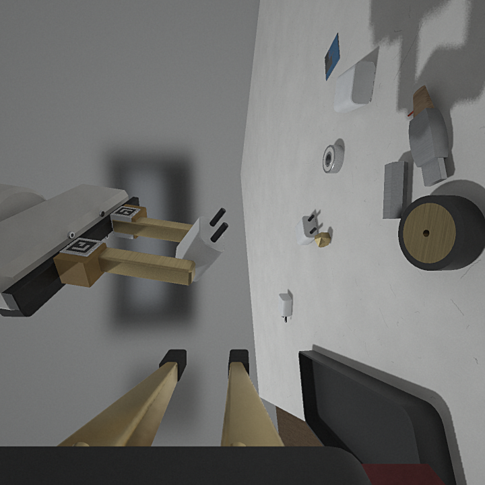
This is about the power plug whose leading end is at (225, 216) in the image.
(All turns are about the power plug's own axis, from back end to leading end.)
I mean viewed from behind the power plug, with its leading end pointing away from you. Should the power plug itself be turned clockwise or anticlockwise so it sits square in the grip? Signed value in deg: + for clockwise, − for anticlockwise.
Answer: -14.5
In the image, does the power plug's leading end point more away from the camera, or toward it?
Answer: toward
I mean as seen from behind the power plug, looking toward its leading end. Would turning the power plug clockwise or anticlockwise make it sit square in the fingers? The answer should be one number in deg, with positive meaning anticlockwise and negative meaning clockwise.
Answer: +14.5
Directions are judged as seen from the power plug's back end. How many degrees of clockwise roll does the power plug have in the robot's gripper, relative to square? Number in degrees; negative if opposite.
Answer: +14.5
